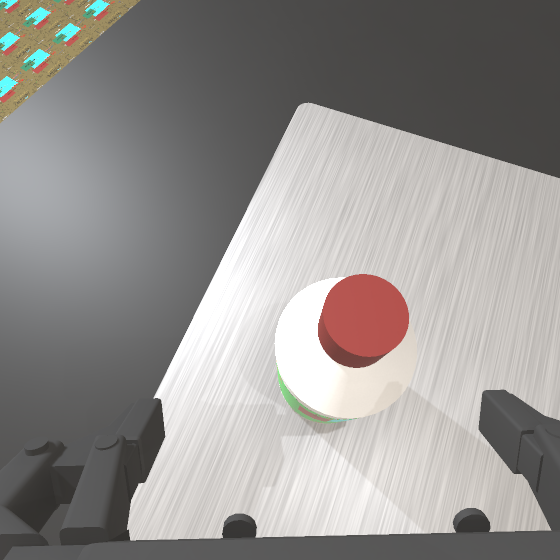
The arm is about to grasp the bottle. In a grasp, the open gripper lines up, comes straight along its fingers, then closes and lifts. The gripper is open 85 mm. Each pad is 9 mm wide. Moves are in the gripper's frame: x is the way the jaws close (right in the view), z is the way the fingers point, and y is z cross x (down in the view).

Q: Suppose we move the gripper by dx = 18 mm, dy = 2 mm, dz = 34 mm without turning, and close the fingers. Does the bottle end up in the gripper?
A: No

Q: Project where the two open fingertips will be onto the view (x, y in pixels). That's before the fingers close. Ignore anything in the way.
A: (242, 367) and (484, 361)

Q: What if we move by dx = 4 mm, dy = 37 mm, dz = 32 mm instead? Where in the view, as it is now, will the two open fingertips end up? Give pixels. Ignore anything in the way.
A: (208, 454) and (438, 448)

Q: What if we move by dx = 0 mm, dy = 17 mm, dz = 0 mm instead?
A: (169, 472) and (473, 465)

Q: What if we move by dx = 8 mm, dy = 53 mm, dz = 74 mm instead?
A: (233, 425) and (410, 421)

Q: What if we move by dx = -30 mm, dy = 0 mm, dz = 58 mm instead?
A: (128, 338) and (336, 333)
